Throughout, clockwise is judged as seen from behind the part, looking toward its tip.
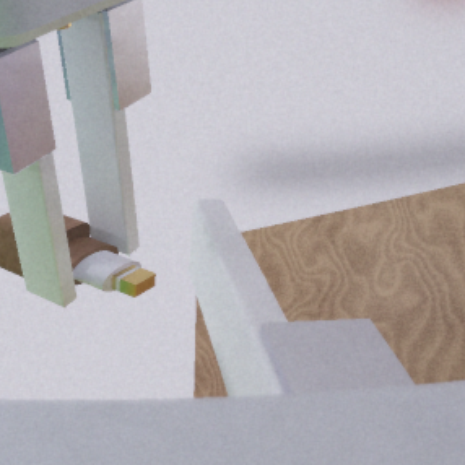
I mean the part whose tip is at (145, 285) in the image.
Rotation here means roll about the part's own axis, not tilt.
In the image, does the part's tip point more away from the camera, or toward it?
Toward
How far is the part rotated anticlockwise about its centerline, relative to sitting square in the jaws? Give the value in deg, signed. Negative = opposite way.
13
